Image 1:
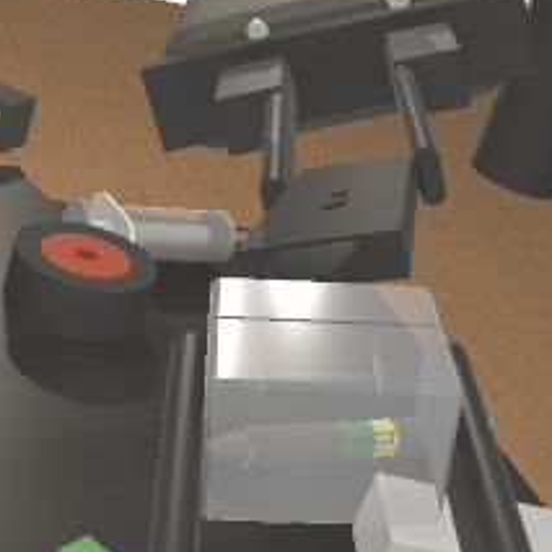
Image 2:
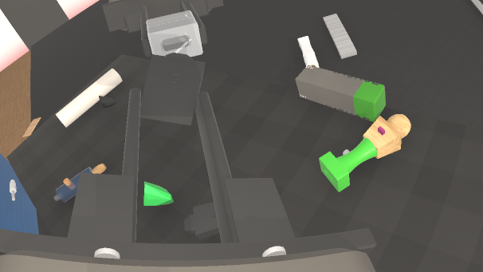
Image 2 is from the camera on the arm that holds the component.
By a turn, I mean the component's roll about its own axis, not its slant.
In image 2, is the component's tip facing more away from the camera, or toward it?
away
